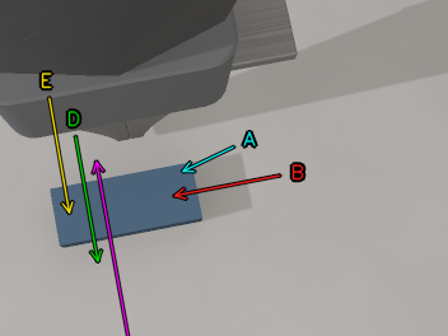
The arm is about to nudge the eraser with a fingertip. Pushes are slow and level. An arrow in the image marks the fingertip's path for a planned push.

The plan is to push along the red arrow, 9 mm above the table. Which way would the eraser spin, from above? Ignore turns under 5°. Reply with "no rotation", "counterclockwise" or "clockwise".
no rotation
